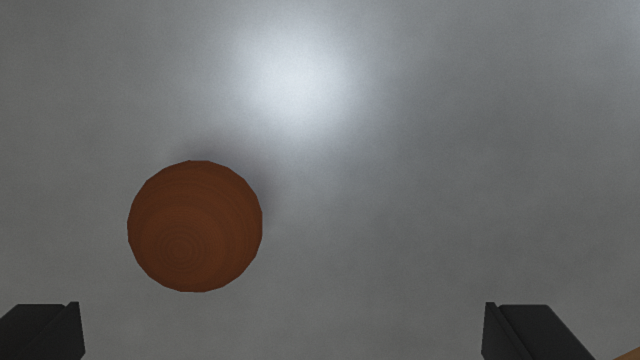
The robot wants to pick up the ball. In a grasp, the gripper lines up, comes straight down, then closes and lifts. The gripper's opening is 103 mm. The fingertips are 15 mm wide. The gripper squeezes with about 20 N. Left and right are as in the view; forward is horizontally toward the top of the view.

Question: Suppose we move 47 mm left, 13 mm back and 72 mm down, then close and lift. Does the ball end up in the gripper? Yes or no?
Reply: No

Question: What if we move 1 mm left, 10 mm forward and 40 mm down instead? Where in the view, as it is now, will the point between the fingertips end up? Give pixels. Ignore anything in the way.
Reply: [289, 233]
